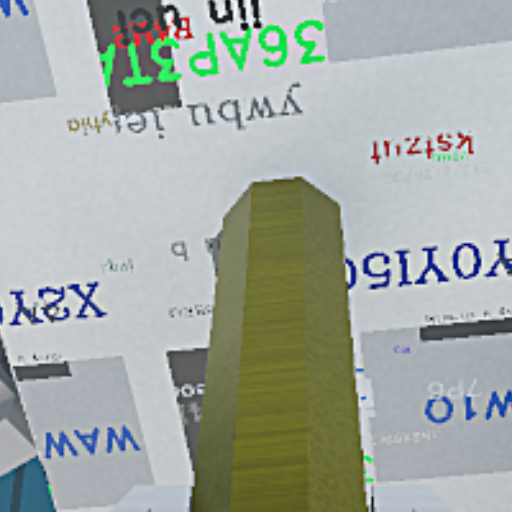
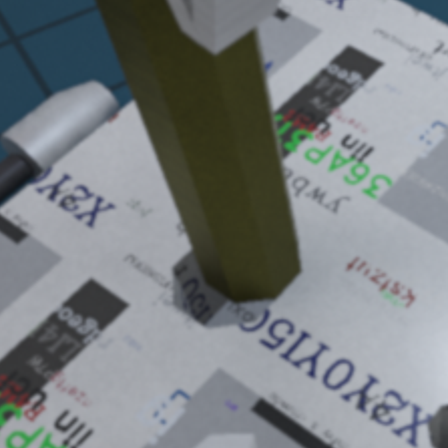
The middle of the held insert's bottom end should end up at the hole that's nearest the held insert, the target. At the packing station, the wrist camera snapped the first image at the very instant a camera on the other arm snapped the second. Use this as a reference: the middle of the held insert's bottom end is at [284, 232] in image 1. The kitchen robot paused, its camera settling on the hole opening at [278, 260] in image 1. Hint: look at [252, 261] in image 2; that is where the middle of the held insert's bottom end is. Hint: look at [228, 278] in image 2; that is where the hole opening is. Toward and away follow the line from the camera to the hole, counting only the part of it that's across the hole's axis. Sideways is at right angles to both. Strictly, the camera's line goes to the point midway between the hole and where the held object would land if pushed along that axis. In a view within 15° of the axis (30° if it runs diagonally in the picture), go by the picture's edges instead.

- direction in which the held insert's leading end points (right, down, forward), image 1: [0.01, -0.53, 0.85]

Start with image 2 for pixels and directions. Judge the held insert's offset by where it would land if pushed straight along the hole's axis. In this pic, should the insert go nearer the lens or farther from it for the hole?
Nearer

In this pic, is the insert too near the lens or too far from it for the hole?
Too far
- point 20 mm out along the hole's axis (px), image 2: [192, 179]
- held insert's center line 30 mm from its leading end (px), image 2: [205, 95]
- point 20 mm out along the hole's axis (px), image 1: [272, 362]
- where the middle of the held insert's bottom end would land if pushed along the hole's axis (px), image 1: [284, 229]
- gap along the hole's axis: 0.6 mm
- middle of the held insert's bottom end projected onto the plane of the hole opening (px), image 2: [253, 263]

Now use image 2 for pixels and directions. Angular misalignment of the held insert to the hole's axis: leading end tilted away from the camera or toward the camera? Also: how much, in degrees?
away, 1.0°
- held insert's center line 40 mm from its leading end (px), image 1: [282, 470]

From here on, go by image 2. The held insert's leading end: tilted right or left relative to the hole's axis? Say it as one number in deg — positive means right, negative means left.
-0.6

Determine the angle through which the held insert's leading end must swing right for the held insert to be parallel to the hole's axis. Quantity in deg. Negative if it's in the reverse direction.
0.6
